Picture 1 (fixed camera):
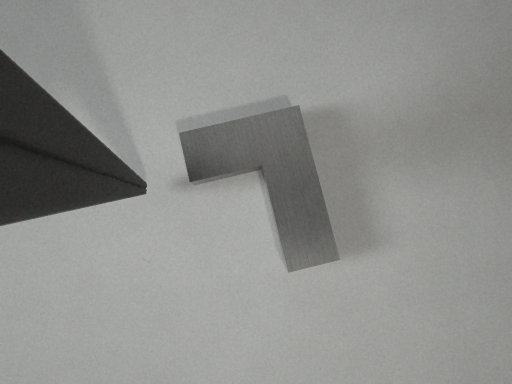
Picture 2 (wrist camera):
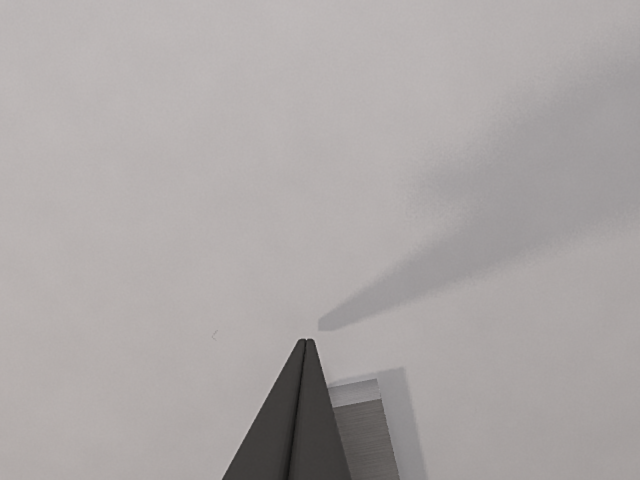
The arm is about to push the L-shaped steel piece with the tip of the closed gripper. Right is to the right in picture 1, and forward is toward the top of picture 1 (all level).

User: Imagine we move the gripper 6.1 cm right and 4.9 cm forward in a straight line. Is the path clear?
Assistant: No
